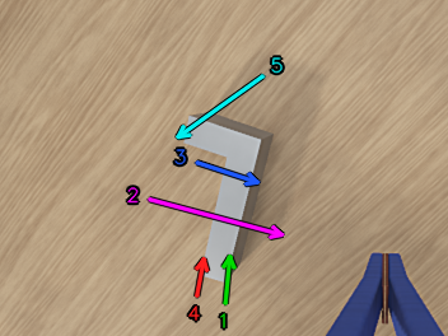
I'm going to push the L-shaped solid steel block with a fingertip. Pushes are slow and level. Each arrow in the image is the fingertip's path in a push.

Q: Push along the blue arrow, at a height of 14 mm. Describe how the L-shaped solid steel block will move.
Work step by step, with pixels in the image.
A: The push goes from (197, 162) to (257, 182).
In the image, it goes mostly right.
The center of mass is at (233, 190).
The push's line passes above the center of mass.
Pushing right, above the center of mass, turns it clockwise.
Answer: It slides, and turns clockwise by about 25° (seen from above).
